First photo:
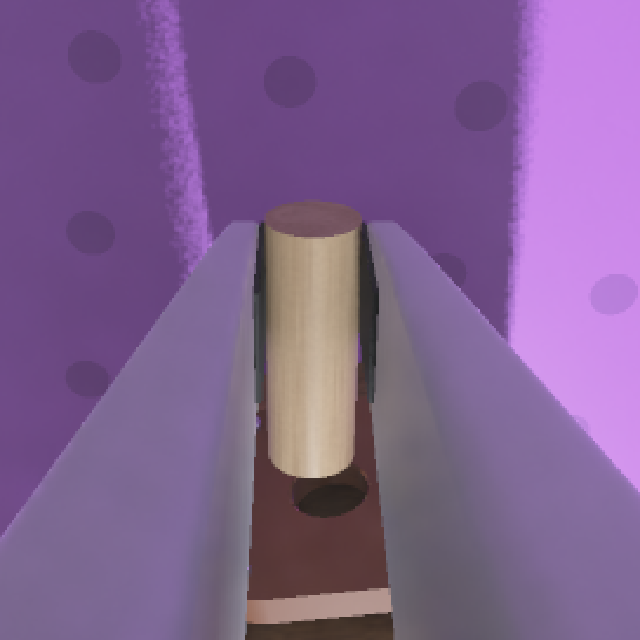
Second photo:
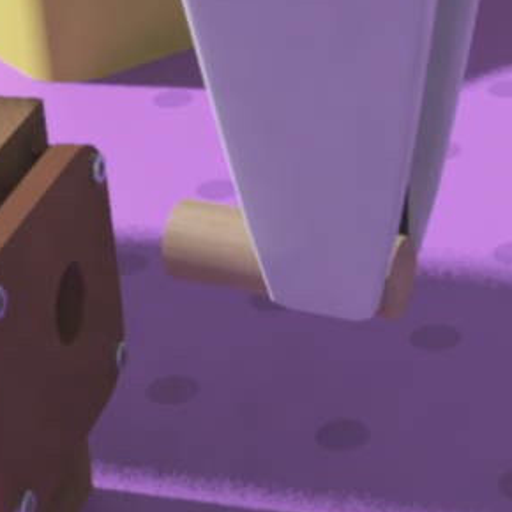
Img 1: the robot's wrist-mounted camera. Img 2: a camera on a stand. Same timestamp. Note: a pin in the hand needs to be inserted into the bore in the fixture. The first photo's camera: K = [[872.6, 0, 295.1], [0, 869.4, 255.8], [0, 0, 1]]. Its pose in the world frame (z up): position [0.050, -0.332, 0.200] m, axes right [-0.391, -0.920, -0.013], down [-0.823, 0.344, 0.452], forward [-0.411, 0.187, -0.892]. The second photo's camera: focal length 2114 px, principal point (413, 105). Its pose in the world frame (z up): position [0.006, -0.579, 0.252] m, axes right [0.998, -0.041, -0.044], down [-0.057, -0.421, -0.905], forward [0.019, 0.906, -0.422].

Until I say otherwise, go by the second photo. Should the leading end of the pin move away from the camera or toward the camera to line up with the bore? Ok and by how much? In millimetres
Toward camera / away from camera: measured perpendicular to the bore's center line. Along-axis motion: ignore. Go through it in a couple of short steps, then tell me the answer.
The second photo: tip at (180, 237), bore at (71, 304)
The first photo: tip at (311, 450), bore at (329, 487)
Let g be the gap along the axis, d the offset away from the second photo's camera, and s the offset downward in the second photo
s ≈ -11.0 mm
In the second photo it looks 14.9 mm out along the axis: 0.94 g + 0.35 d + 0.01 s = 14.9
In the first photo it looks -1.6 mm across the axis (right is positive): -0.81 d + 0.59 s = -1.6
Solving: g = 18.2 mm, d = -6.0 mm
So: Away, 6.0 mm
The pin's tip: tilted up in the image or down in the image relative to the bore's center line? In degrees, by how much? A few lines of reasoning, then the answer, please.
Tip at (180, 237)
30 mm back along its center line: (368, 272)
If it were straight, that would be at (377, 250)
The difference has a component of 22.4 px down in the image
At about 6.96 px/mm, that's 22.4 / 6.96 = 3.2 mm
Its back end leans asin(3.2 / 30) = 6° that way, so its tip points up in the image
So: Up, 6°
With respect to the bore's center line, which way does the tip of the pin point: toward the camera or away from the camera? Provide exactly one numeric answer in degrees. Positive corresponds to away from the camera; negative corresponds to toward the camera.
6
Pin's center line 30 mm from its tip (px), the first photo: (312, 255)
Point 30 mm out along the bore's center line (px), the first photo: (301, 331)
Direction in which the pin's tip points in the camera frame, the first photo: [0.00, 0.91, 0.42]
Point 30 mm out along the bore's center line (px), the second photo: (261, 318)
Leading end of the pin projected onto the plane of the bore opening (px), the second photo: (63, 230)
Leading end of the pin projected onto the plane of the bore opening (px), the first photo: (328, 546)
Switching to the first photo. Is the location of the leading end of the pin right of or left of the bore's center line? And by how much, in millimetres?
Left, 1.7 mm
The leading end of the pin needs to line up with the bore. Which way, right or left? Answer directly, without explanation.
Right
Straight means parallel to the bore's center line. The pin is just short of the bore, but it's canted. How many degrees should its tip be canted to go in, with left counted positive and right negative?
-9°
